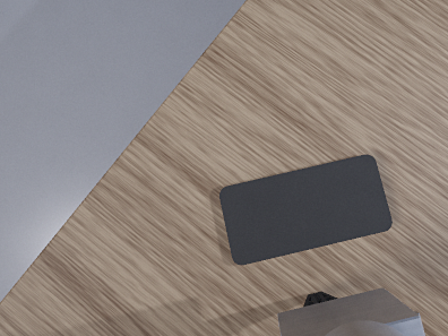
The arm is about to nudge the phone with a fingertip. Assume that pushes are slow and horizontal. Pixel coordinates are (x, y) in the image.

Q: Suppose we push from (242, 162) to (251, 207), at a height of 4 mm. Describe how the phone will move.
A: It slides, and turns counterclockwise by about 15° (seen from above).
